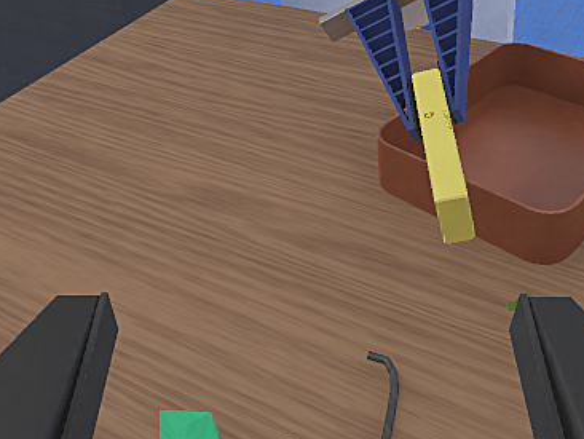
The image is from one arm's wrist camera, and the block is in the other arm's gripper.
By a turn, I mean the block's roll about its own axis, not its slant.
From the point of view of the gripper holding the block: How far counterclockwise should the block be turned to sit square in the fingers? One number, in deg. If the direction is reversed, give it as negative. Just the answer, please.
-16
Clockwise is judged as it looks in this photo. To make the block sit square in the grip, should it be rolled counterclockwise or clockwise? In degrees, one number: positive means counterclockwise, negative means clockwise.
16
